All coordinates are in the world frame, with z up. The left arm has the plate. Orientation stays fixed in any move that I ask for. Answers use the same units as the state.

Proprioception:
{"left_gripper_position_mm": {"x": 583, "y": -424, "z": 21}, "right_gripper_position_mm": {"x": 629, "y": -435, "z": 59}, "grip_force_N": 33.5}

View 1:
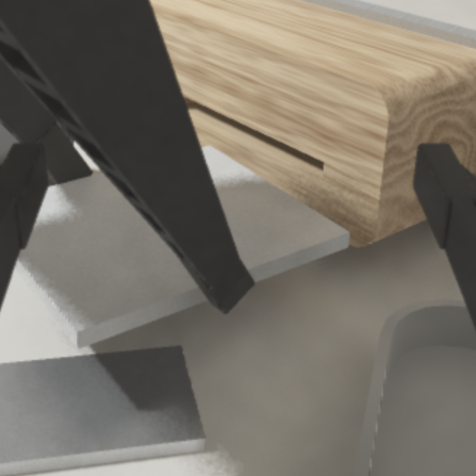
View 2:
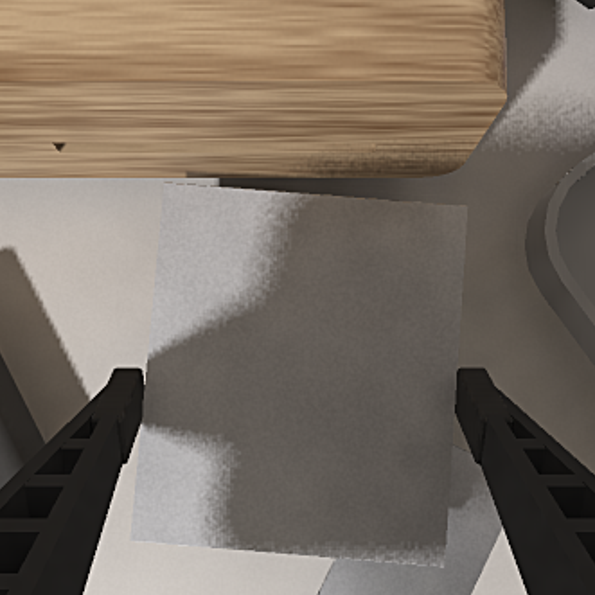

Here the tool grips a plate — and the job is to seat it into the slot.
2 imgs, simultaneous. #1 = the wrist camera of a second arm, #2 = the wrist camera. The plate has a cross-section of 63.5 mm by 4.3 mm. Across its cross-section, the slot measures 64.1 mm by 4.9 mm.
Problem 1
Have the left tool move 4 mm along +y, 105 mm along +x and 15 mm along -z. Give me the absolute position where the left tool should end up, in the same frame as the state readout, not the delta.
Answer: {"x": 688, "y": -420, "z": 6}
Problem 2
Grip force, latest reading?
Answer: 33.5 N
